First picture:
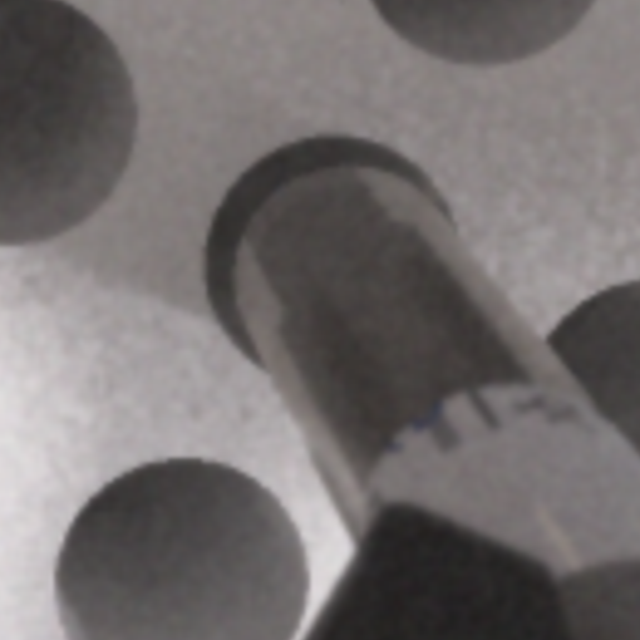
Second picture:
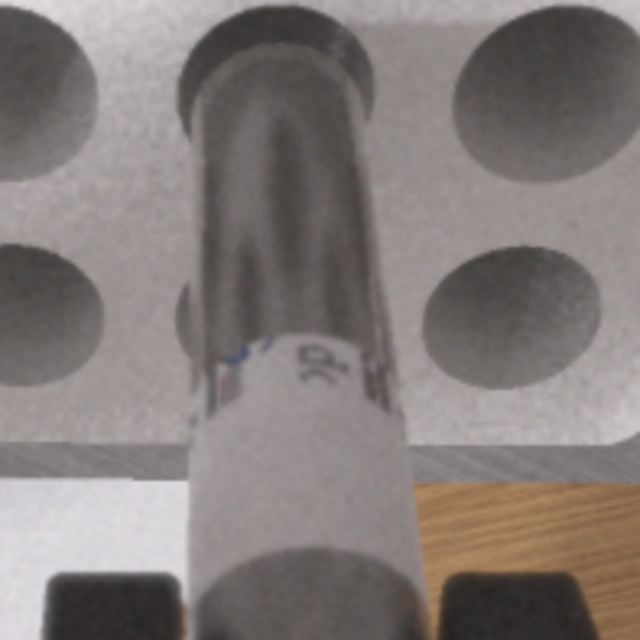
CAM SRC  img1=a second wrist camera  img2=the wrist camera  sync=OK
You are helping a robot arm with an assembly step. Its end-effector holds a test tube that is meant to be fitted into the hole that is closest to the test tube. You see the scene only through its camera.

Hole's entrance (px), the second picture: (275,97)
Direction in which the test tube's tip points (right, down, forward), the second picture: [0.03, -0.71, 0.71]
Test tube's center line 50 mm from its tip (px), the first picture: (494,507)
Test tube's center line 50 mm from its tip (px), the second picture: (294,400)
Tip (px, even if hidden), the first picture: (343,271)

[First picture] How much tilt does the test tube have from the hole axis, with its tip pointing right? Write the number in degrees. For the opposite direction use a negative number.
+1

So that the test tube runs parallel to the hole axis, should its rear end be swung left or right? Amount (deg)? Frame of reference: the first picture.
Right, 1°

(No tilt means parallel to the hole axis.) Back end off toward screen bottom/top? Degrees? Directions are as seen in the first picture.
Toward screen bottom, 3°
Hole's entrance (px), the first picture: (332,262)
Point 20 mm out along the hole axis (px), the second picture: (282,201)
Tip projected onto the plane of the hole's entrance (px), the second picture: (275,99)

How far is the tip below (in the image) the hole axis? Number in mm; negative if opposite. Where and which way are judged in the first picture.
0
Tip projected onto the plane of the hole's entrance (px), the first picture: (333,259)
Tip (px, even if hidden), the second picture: (276,119)

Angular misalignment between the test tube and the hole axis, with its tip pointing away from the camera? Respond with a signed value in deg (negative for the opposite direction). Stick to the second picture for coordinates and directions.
+3
